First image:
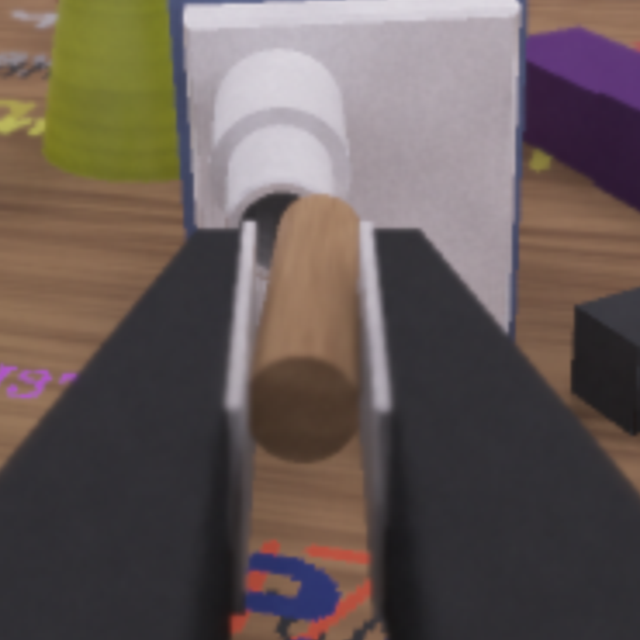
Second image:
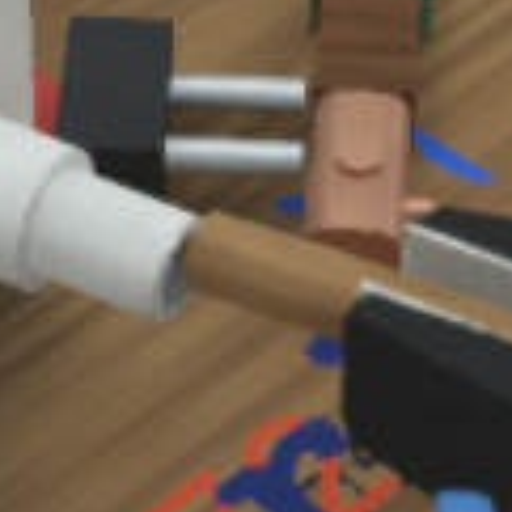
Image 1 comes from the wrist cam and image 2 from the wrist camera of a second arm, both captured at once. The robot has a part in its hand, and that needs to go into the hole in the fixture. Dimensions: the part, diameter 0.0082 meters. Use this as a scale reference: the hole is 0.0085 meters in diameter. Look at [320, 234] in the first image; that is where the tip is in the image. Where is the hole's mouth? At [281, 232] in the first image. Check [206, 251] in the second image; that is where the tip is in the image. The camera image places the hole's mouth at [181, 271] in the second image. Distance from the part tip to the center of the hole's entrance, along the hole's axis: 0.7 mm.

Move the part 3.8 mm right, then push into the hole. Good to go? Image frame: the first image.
Not yet. That move goes the wrong way. Tilt the part's rear end 3 deg right and 8 deg away from the camera, pivoting on its tip. Shift the part 3.8 mm left. Then slide it straight in.
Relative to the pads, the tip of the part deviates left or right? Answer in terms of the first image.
right
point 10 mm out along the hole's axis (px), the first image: [282, 277]
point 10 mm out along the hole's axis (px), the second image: [270, 306]
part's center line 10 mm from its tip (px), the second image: [290, 280]
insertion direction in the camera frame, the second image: [-0.87, -0.26, 0.42]
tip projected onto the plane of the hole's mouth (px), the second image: [200, 248]
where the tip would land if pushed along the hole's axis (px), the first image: [319, 231]
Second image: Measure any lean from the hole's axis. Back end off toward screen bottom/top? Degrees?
Toward screen top, 2°
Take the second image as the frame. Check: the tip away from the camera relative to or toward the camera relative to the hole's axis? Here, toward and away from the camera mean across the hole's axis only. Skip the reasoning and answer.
away
